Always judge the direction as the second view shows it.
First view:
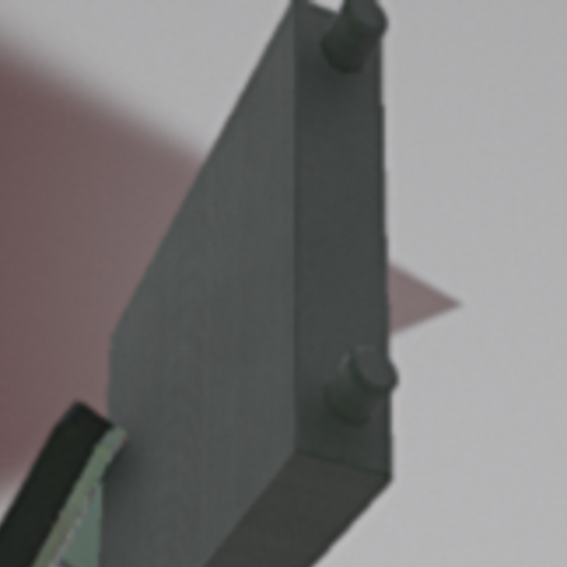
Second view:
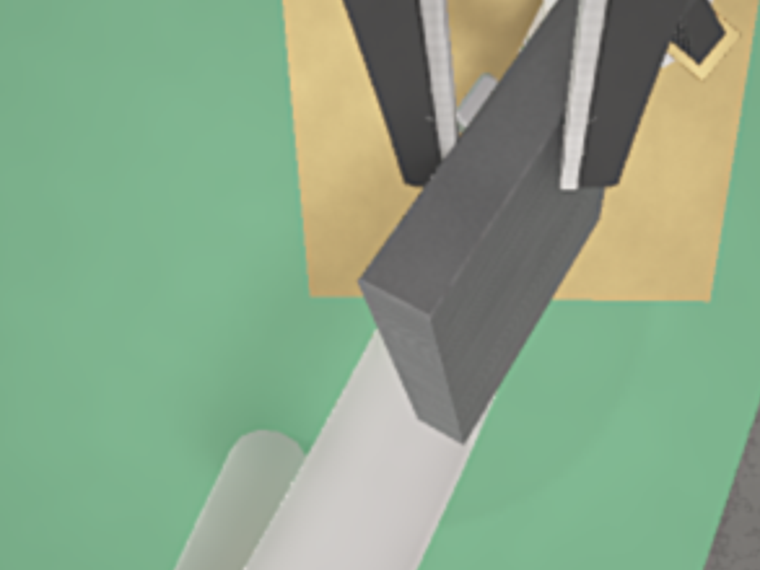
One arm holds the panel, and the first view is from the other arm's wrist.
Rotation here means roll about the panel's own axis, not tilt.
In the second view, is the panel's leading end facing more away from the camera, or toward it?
Away
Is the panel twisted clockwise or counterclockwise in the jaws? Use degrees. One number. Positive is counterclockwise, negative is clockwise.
-29
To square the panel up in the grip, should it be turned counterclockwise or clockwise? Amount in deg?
29 degrees counterclockwise
